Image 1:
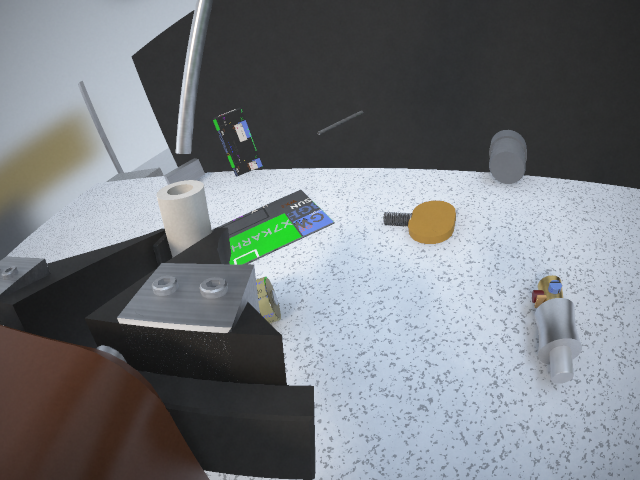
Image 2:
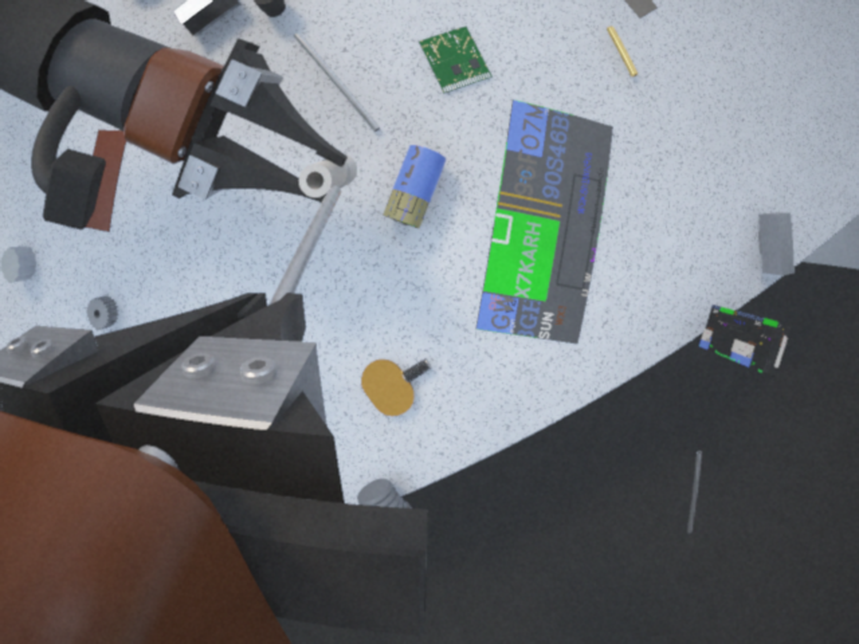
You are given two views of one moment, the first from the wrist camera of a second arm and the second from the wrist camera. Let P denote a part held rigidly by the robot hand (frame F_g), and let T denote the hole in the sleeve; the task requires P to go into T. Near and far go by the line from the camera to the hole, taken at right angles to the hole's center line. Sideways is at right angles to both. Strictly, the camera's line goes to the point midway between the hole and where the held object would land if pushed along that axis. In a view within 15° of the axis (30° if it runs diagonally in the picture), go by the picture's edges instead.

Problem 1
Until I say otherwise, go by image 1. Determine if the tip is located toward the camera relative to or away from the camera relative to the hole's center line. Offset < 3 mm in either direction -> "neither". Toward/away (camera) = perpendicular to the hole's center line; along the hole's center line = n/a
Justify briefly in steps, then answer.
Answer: Image 1: tip at (183, 152), hole at (179, 189)
Image 2: tip at (335, 191), hole at (315, 180)
Let g be the gap along the axis, d the offset away from image 1's camera, and s the offset to the right in image 1
s ≈ 3.2 mm
In image 1 it looks 12.1 mm out along the axis: 0.94 g + 0.34 d - 0.01 s = 12.1
In image 2 it looks -6.3 mm out along the axis: 0.32 g - 0.86 d + 0.39 s = -6.3
Solving: g = 8.6 mm, d = 12.0 mm
So: away

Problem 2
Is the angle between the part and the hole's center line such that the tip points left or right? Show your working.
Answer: Tip at (183, 152)
30 mm back along its center line: (193, 64)
If it were straight, that would be at (173, 64)
The difference has a component of 20.4 px right
At about 3.08 px/mm, that's 20.4 / 3.08 = 6.6 mm
Its tail end leans asin(6.6 / 30) = 13° that way, so its tip points left
So: left

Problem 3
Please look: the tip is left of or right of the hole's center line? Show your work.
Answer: Tip at (183, 152), hole at (179, 189)
Gap along the axis ≈ 8.5 mm
Pushed straight in, it lands at (187, 175)
Its miss has a component of 9.5 px right
Scale that way ≈ 2.97 px/mm
Offset = 9.5 / 2.97 = 3.2 mm
So: right

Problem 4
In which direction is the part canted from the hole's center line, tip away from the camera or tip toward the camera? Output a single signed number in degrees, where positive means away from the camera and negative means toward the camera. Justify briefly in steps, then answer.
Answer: If it were straight, the part would be seen about 76° from end-on
It's seen about 80° from end-on
Its tail end leans 80 - 76 = 4° away from the camera, so its tip points toward the camera
So: -4
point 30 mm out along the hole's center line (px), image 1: (165, 94)
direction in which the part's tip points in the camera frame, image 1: [-0.17, 0.91, 0.38]
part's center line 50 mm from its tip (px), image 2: (306, 246)
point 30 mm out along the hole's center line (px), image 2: (292, 190)
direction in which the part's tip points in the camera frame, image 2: [0.00, -0.62, 0.78]
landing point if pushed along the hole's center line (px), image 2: (340, 188)

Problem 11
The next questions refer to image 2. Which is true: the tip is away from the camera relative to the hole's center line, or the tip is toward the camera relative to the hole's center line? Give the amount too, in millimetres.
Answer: toward, 9.0 mm
